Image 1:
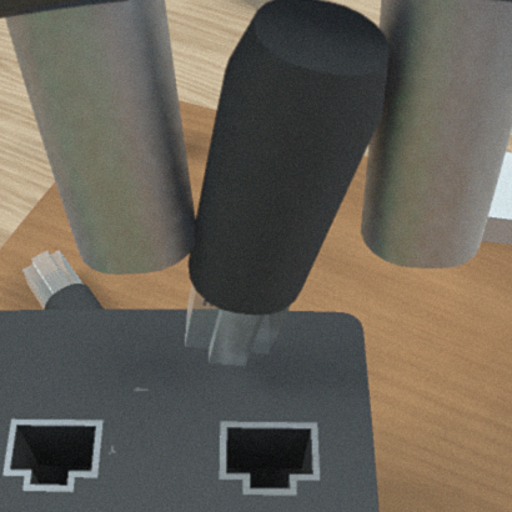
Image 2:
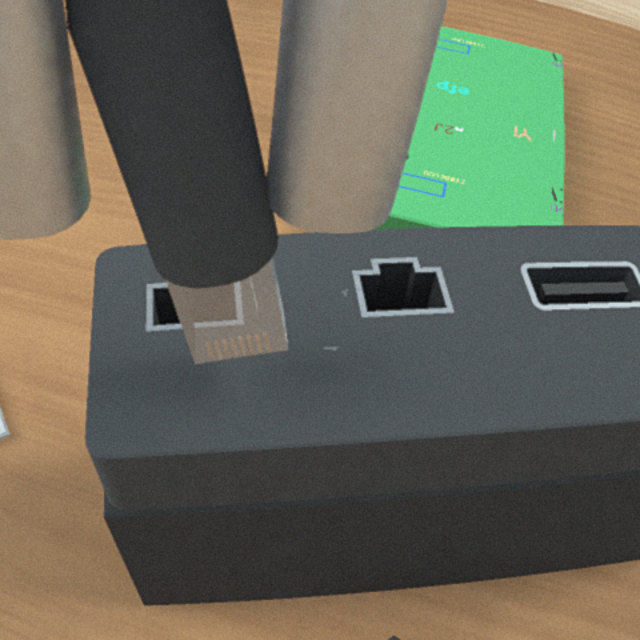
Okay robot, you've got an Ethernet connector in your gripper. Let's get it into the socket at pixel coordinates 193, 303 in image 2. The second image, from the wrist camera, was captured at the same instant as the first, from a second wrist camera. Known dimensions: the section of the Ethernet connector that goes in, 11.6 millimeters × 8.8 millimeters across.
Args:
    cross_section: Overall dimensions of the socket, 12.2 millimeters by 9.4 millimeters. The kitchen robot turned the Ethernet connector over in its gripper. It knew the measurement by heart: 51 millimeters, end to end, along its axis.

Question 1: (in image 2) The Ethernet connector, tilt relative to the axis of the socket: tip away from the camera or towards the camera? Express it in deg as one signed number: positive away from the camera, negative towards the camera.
-6

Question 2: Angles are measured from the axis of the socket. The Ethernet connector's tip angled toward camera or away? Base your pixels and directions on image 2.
toward

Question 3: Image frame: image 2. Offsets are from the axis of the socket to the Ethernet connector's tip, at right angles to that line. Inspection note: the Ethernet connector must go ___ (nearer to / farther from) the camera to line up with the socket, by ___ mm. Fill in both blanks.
Farther from, 14.1 mm

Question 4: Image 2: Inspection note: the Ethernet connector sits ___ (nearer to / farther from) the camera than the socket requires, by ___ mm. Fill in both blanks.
Nearer to, 14.1 mm

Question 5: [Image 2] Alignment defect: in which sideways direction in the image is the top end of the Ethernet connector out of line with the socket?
Left

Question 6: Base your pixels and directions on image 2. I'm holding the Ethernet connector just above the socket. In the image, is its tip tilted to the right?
Yes
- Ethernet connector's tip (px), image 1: (227, 330)
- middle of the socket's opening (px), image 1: (269, 450)
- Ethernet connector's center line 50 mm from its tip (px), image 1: (318, 44)
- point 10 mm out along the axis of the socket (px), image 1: (273, 418)
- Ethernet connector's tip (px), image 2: (240, 338)
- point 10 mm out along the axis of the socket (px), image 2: (188, 257)
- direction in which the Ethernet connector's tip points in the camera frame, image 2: [0.25, 0.59, 0.77]
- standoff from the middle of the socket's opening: 9.4 mm
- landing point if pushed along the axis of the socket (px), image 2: (242, 380)
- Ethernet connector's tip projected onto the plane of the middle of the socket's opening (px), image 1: (227, 365)

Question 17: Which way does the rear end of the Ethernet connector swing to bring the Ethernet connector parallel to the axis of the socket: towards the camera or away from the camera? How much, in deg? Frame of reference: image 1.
away, 5°

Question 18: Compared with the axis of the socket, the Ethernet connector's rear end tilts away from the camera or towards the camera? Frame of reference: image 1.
towards

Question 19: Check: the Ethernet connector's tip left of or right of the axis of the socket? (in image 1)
left

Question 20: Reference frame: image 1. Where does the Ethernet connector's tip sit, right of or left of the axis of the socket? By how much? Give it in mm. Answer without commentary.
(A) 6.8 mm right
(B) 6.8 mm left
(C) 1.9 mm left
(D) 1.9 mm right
B
